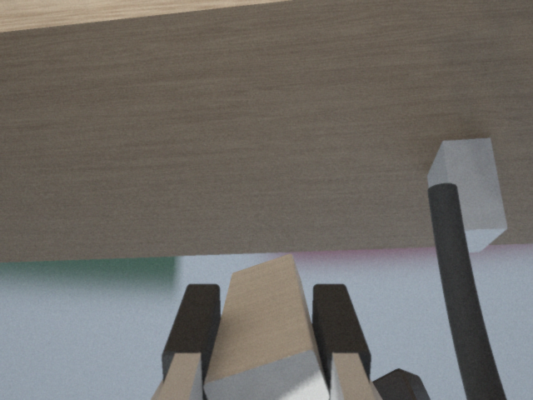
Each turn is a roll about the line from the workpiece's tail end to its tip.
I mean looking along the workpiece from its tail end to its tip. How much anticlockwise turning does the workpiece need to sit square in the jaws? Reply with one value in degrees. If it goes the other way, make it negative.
-19
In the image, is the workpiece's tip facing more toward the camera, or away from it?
away
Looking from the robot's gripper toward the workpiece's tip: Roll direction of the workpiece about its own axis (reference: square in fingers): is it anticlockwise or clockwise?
anticlockwise
